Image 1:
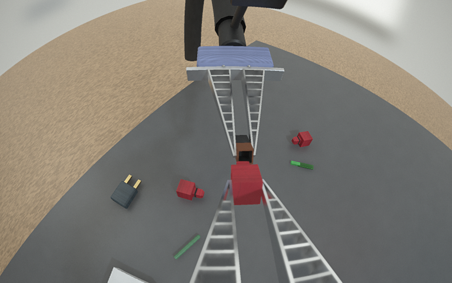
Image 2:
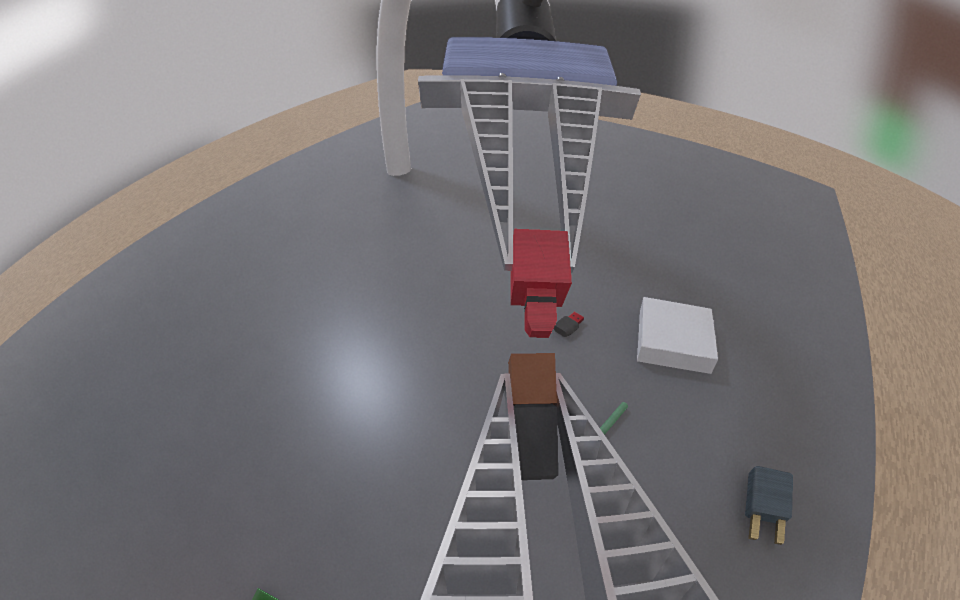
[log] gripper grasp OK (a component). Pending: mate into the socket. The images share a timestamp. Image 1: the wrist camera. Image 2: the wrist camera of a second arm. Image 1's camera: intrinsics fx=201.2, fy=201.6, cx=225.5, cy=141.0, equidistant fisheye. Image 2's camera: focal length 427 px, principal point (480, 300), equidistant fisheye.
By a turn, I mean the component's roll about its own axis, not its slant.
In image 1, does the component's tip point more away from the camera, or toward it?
Away
